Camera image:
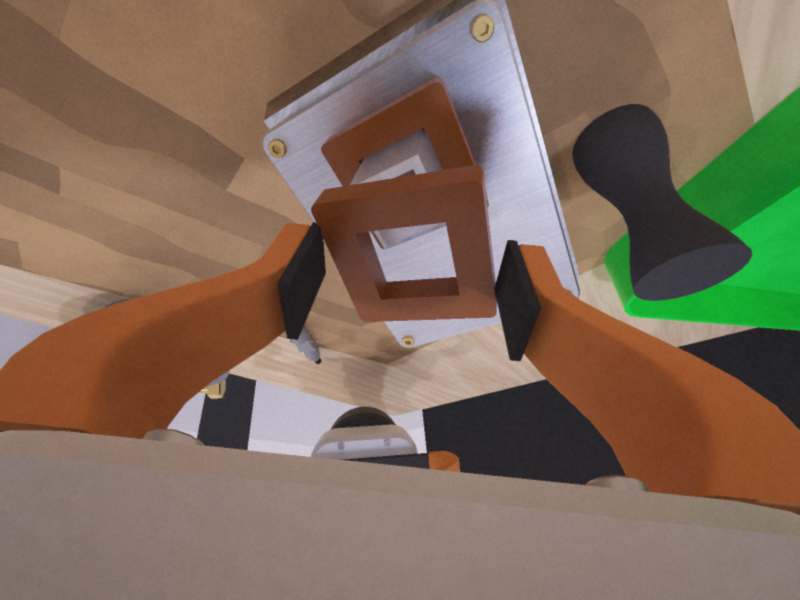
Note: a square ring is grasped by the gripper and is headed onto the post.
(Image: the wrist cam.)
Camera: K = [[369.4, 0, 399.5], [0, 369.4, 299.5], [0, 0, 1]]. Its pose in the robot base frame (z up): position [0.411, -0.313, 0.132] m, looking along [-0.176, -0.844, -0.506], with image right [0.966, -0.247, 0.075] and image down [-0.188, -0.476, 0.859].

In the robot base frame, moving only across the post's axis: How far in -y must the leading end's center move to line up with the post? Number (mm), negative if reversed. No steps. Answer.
-8
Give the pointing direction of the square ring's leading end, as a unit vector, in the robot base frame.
[0.19, -0.31, -0.93]
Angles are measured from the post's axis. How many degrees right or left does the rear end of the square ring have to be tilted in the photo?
4° right.
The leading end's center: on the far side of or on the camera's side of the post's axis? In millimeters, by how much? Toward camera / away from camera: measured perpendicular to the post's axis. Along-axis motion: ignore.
far side, 7 mm
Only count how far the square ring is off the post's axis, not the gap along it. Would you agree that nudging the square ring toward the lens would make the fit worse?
No
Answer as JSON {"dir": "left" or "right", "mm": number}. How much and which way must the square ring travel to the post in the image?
{"dir": "left", "mm": 6}
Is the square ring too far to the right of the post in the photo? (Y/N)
Y
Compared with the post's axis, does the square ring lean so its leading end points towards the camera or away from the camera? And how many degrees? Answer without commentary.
towards, 5 degrees
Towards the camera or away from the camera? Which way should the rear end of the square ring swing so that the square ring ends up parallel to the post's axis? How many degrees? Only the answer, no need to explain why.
towards, 5 degrees
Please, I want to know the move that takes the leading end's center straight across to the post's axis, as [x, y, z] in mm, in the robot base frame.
[-2.4, 7.9, -3.4]
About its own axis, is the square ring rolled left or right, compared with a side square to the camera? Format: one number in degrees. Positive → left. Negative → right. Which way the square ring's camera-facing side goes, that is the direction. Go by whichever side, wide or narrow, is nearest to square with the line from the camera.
26
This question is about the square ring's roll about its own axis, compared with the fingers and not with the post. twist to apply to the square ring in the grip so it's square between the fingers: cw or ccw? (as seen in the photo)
cw
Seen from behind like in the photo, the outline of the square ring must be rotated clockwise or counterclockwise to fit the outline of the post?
counterclockwise
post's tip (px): (399, 210)
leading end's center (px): (414, 247)
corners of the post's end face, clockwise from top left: (356, 195), (413, 168), (440, 224), (386, 245)
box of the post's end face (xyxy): [356, 168, 440, 245]
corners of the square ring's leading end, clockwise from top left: (319, 189), (483, 162), (497, 298), (368, 304)
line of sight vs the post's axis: 27 degrees
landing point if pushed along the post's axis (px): (416, 237)
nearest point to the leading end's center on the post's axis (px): (396, 219)
